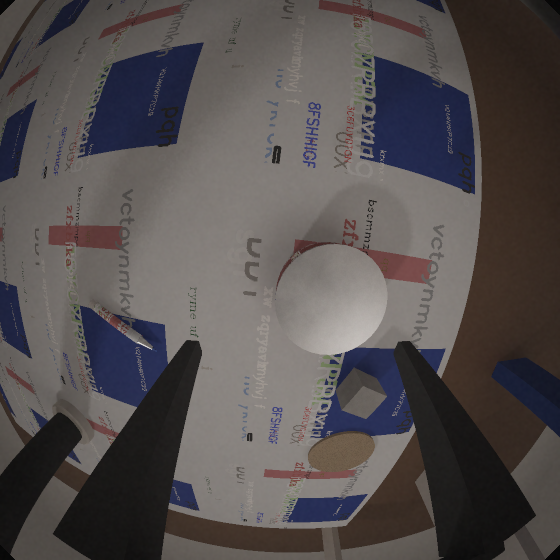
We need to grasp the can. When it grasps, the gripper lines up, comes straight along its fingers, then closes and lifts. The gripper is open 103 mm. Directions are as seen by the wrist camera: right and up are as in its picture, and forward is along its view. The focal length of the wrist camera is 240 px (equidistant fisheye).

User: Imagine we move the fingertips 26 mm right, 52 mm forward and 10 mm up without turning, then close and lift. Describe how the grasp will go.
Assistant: The fingers miss it, and close on air.

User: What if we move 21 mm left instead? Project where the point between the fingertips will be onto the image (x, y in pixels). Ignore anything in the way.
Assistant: [258, 350]

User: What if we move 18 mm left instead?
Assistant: [264, 350]

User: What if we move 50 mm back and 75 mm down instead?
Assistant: [303, 526]
